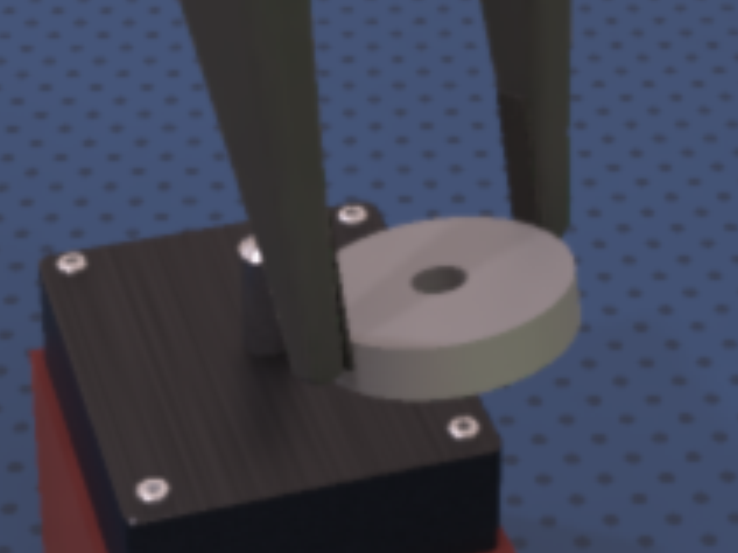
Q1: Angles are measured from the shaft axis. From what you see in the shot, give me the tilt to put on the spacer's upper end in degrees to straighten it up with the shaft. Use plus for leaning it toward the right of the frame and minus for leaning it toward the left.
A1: 8°
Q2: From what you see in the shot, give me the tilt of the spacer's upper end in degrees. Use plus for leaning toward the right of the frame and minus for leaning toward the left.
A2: -8°
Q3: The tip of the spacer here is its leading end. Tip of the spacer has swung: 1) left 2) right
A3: 2
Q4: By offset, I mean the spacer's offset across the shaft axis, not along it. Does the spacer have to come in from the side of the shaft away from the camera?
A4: No
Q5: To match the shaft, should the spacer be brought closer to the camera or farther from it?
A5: Farther
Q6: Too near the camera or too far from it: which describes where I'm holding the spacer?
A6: Too near the camera.
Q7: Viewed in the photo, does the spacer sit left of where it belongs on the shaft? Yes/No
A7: No
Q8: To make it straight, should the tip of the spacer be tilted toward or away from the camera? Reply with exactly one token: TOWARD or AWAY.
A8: AWAY
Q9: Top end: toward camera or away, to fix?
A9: toward
